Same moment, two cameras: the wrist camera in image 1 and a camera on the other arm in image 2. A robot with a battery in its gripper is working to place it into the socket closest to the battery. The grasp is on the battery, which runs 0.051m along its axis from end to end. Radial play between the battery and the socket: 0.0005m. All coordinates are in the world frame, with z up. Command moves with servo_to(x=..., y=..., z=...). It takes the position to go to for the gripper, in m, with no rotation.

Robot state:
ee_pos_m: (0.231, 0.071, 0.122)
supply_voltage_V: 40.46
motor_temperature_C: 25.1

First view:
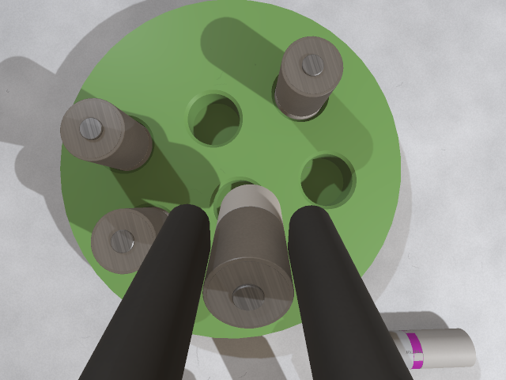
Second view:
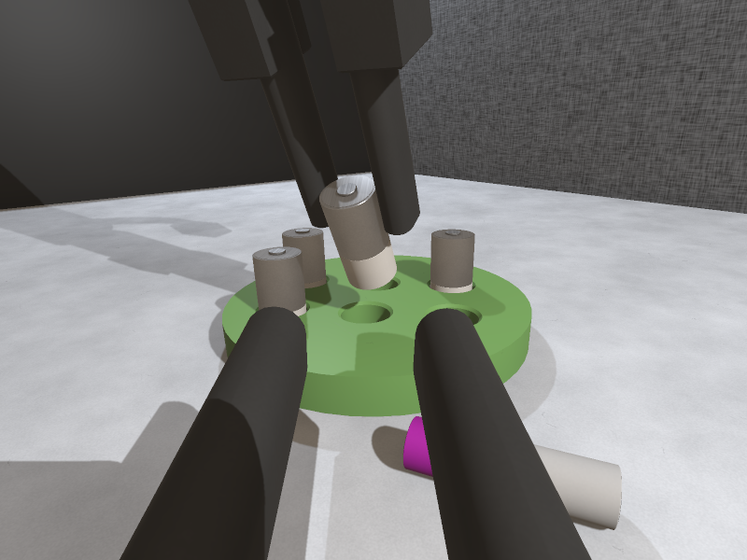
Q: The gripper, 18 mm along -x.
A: servo_to(x=0.213, y=0.071, z=0.122)
